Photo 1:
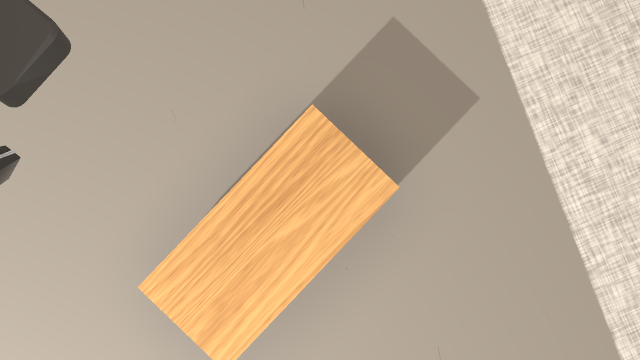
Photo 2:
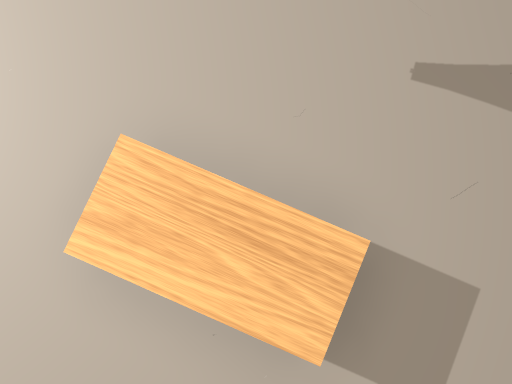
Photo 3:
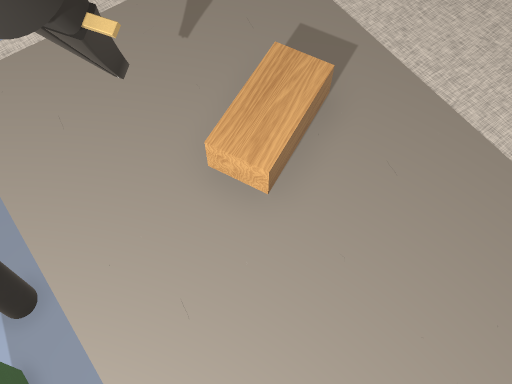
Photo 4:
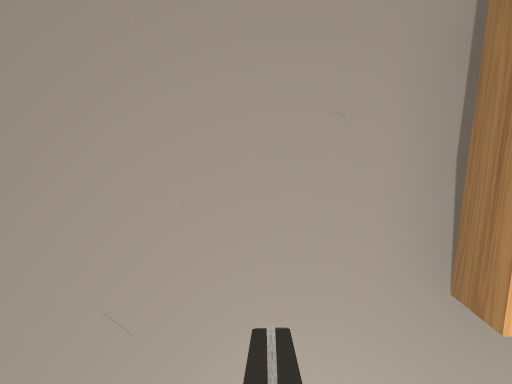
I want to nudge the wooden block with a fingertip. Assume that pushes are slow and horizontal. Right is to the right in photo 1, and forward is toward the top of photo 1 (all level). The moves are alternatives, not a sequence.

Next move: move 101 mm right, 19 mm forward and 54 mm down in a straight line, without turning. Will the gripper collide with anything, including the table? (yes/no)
no

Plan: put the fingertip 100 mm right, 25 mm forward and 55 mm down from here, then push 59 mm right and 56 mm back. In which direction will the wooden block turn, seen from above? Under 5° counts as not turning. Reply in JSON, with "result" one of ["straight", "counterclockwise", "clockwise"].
{"result": "clockwise"}

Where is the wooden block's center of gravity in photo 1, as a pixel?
[271, 235]

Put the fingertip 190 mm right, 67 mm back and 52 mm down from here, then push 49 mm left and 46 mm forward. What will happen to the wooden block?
It slides, and turns counterclockwise by about 20° (seen from above).

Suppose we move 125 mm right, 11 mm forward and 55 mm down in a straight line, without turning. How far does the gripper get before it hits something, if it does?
About 126 mm

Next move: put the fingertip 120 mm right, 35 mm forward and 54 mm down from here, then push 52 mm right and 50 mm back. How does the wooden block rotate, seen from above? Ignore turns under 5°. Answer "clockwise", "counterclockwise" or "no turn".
clockwise
